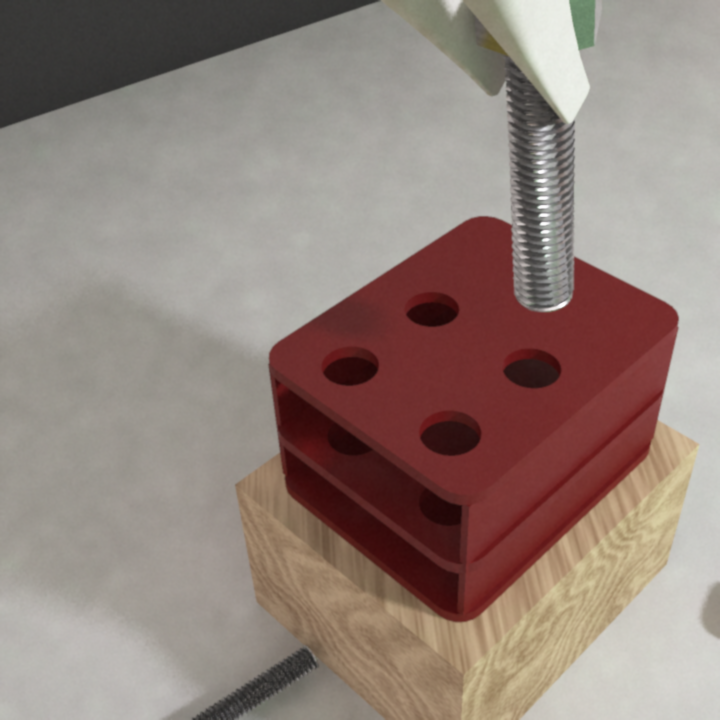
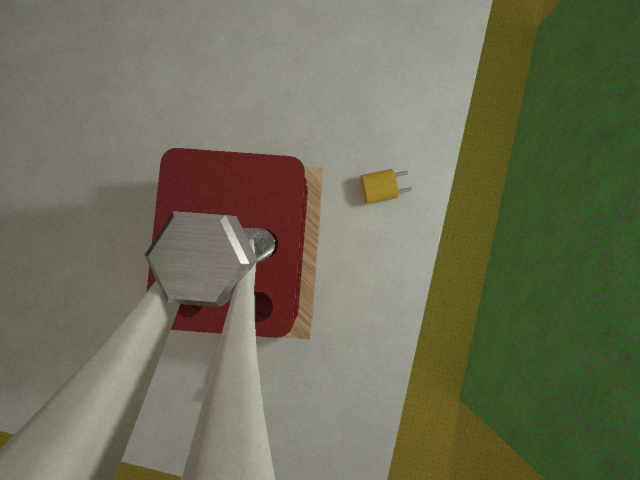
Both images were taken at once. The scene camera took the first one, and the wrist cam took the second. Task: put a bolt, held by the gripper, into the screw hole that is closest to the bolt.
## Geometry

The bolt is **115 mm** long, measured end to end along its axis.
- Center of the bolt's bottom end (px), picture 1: (543, 293)
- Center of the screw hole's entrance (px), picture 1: (531, 368)
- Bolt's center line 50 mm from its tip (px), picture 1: (541, 172)
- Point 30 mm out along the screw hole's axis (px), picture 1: (538, 304)
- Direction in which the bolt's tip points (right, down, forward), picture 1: [0.14, 0.69, 0.71]
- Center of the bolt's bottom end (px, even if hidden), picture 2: (259, 244)
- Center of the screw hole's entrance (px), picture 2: (263, 243)
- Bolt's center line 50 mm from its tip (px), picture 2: (240, 248)
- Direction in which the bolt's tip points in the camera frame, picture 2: [0.04, -0.04, 1.00]
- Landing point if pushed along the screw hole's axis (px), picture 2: (267, 247)
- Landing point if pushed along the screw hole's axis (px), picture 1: (535, 375)
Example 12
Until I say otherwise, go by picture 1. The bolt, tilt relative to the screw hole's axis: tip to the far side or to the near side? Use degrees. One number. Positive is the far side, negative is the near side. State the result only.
4
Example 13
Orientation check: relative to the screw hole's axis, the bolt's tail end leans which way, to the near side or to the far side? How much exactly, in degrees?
Near side, 4 deg
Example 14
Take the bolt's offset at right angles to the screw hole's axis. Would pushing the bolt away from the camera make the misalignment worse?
No
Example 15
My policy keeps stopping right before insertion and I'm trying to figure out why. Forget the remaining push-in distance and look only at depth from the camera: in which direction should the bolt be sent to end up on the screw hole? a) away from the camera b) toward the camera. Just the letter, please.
a
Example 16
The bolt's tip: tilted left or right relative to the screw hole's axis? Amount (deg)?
Right, 5 deg
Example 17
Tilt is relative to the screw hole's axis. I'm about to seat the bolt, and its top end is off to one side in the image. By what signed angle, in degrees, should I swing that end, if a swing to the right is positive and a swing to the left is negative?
5°
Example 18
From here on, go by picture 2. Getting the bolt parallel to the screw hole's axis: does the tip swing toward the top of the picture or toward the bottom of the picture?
Down
